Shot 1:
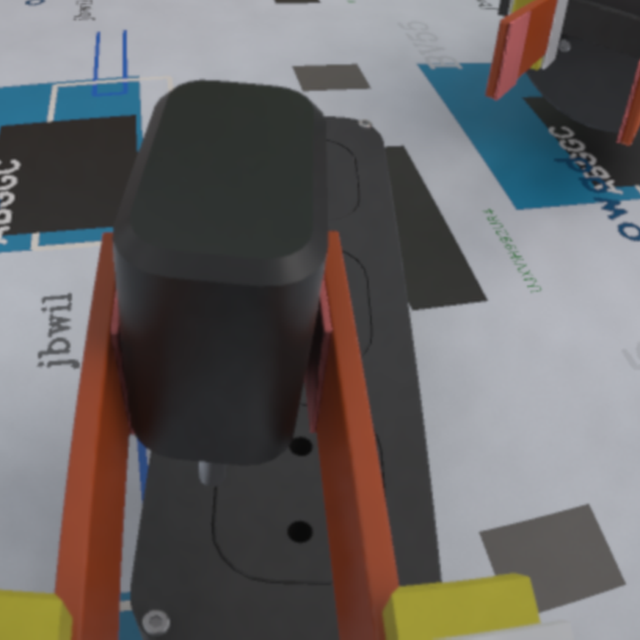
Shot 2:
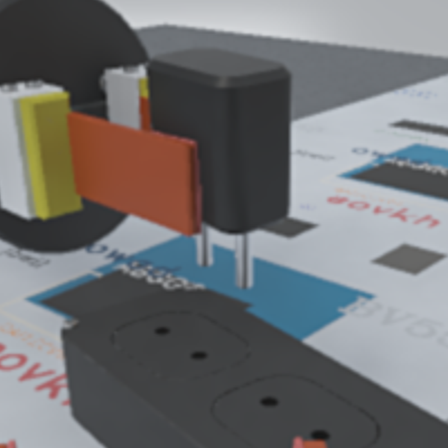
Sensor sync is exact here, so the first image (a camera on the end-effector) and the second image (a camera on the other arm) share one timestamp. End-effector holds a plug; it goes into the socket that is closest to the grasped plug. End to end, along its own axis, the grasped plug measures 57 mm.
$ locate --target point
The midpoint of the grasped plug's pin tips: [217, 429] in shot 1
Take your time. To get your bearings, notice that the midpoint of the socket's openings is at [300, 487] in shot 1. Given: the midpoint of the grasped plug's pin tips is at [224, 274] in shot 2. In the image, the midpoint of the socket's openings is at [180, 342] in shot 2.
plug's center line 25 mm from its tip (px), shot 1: [221, 333]
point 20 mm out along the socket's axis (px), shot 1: [308, 429]
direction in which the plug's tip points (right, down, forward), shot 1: [-0.09, 0.77, 0.63]
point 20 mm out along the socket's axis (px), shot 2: [177, 278]
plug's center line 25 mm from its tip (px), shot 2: [220, 188]
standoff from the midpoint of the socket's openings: 17 mm
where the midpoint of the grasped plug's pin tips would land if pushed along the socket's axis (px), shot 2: [224, 329]
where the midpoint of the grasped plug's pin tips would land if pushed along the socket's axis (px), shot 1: [219, 479]
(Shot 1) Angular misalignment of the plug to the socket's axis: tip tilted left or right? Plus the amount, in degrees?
2° left
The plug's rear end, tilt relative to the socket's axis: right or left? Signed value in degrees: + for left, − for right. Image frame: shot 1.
-2
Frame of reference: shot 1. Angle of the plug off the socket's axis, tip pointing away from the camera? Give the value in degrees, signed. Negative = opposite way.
0
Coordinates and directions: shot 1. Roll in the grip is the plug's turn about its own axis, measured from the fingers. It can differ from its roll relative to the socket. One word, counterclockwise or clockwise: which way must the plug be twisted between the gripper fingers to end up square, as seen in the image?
counterclockwise
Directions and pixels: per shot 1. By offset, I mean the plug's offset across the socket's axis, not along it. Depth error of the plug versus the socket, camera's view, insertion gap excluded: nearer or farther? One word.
farther
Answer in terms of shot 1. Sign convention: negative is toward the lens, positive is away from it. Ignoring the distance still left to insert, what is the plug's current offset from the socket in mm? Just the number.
1
